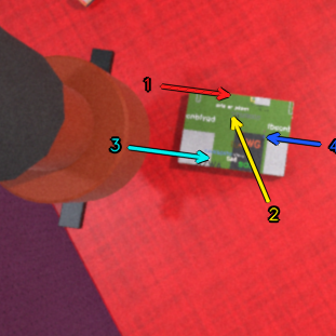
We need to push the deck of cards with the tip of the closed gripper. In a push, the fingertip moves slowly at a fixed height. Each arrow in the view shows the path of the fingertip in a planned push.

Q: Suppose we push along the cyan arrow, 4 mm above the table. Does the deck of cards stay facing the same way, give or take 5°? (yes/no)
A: no
